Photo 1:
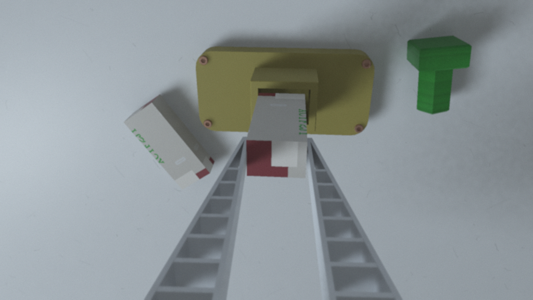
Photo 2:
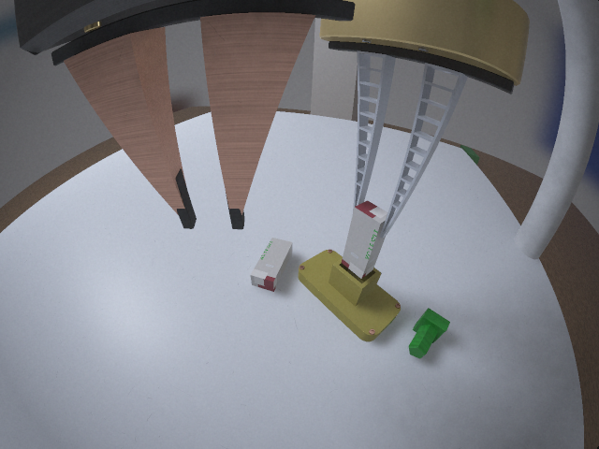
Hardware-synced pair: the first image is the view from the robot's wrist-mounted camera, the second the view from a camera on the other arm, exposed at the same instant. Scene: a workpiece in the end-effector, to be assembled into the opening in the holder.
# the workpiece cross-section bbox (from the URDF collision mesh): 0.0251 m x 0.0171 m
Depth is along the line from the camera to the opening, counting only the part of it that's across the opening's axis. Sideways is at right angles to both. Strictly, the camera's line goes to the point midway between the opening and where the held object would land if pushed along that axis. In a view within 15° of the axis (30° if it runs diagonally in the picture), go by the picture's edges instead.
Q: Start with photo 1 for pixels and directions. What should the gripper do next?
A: It's lined up and straight, so guide it straight in.

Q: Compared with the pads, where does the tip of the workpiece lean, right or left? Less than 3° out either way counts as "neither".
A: neither
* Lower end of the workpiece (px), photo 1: (281, 108)
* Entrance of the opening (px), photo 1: (283, 106)
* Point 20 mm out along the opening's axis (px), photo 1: (282, 120)
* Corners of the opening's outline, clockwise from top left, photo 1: (257, 88), (310, 89), (308, 124), (257, 123)
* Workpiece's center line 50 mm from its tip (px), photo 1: (277, 147)
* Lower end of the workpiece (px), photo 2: (357, 266)
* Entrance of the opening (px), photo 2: (357, 268)
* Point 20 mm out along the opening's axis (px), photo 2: (362, 253)
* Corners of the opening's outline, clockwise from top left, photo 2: (338, 264), (353, 254), (376, 272), (361, 283)
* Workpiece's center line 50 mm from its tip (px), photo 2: (370, 222)
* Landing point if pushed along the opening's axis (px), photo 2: (356, 267)
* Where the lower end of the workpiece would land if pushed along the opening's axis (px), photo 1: (281, 106)
